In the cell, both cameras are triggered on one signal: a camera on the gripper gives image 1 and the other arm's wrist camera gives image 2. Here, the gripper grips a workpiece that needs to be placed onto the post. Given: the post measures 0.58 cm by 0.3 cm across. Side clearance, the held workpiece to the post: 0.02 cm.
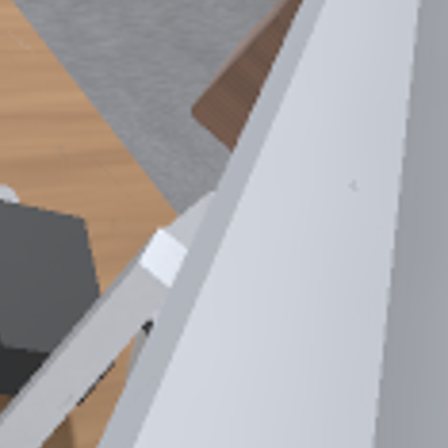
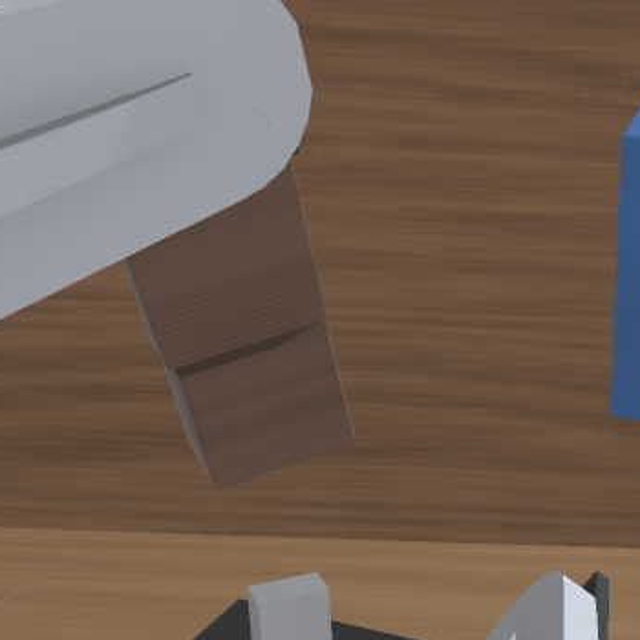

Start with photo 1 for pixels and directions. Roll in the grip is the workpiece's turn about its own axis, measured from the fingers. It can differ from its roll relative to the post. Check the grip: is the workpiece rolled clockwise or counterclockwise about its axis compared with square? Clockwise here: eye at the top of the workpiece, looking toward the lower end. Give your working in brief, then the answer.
Across its lower end, its midline runs from (215, 74) to (308, 156)
Square in the fingers, that would run from (211, 83) to (311, 146)
So it's rolled about 15° clockwise
Answer: clockwise
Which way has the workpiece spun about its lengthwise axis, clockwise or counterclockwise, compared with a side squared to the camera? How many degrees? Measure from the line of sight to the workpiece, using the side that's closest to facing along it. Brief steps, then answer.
Across its lower end, its midline runs from (215, 74) to (308, 156)
Square to the camera, that would run from (217, 72) to (306, 158)
So it's rolled about 5° counterclockwise
Answer: counterclockwise, 5 degrees
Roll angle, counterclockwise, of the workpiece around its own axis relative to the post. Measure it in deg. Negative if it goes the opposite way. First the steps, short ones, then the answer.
Across its lower end, its midline runs from (215, 74) to (308, 156)
Matched to the post, that would run from (214, 75) to (308, 155)
So it's rolled about 1° clockwise
Answer: -1
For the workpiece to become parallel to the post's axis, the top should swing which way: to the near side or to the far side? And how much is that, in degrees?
far side, 11 degrees
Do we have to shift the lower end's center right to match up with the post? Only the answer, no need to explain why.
yes
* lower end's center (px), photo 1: (261, 115)
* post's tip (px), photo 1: (166, 258)
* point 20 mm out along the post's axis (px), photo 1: (348, 43)
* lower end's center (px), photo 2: (272, 443)
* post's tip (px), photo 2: (288, 587)
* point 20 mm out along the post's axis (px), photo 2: (271, 356)
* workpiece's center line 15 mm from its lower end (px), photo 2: (221, 267)
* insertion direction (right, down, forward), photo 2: [-0.05, 0.88, 0.48]
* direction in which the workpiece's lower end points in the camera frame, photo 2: [0.10, 0.81, 0.58]
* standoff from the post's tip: 12.2 mm
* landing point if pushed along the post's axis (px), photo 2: (282, 580)
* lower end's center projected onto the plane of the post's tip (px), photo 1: (151, 245)
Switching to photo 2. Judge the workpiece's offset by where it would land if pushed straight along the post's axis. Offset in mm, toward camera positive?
-1.3 mm
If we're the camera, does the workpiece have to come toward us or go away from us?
toward us
